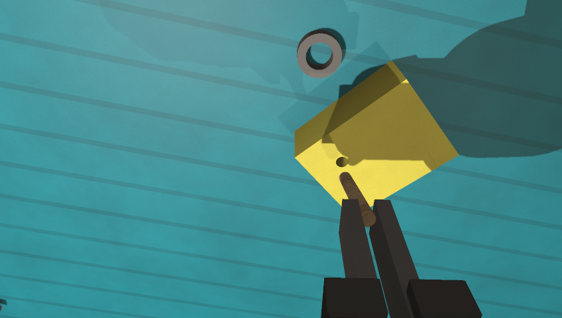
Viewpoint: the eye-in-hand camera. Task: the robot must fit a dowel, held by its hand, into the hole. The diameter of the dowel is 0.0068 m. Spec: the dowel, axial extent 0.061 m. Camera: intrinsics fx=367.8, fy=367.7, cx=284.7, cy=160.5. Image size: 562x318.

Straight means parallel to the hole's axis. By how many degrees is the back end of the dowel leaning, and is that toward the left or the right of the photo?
5°, toward the right.
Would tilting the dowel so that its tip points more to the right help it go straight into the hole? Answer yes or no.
yes
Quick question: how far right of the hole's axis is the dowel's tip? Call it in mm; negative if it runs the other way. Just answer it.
-0.2
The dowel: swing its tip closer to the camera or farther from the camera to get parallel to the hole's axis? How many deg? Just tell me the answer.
Closer, 17 deg
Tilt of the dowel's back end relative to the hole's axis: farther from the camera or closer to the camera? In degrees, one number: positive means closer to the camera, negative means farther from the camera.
17
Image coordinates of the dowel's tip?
(344, 177)
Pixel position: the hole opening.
(342, 162)
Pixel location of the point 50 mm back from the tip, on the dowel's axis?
(362, 209)
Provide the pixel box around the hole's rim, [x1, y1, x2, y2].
[335, 156, 348, 167]
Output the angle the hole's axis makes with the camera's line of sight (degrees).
33 deg
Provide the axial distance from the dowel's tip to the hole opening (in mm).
16.5 mm
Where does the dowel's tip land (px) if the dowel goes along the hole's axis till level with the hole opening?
(341, 162)
